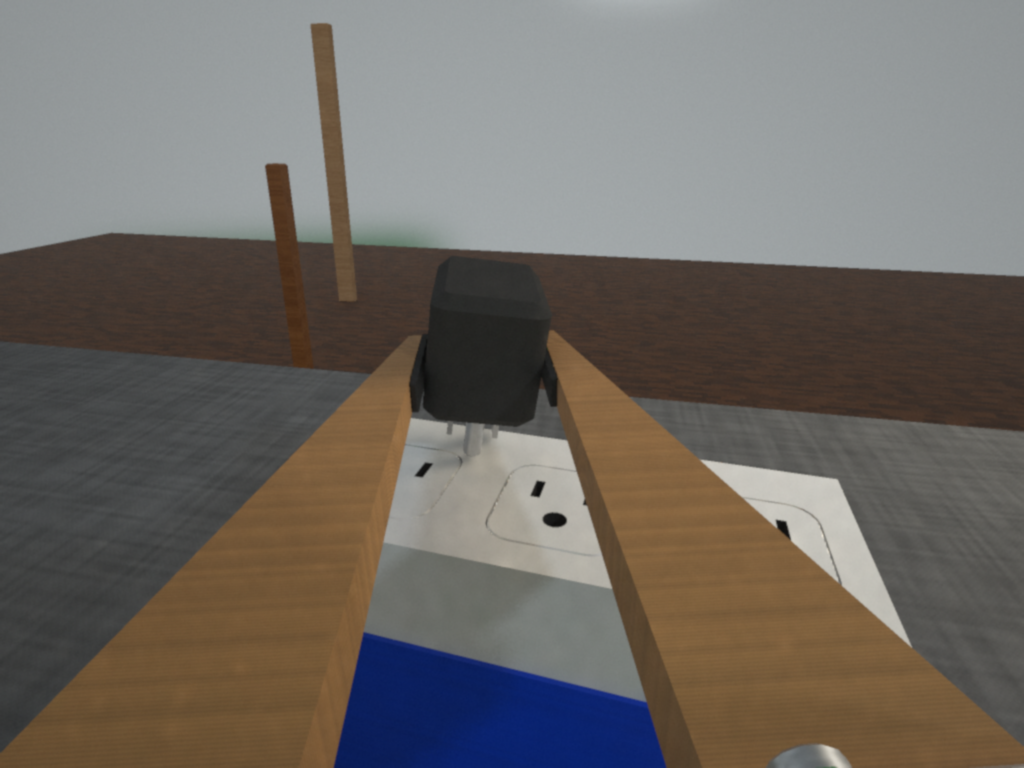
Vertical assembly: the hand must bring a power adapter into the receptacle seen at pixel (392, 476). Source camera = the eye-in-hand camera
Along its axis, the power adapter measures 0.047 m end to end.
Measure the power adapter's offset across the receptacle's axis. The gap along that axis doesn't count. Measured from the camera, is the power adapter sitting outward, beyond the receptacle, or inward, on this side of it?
Outward

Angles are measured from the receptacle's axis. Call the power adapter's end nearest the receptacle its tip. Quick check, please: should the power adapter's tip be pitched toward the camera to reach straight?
Yes

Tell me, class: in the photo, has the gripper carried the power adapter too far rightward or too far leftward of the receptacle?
It has carried it too far rightward.

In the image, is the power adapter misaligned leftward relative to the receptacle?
No

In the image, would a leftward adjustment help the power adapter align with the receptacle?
Yes

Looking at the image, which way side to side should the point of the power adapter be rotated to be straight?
Right

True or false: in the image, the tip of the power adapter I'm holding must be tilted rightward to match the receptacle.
True

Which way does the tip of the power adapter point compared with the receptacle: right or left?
Left

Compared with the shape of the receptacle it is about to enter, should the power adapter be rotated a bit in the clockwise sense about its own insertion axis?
Yes

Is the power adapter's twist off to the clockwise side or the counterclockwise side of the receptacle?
counterclockwise
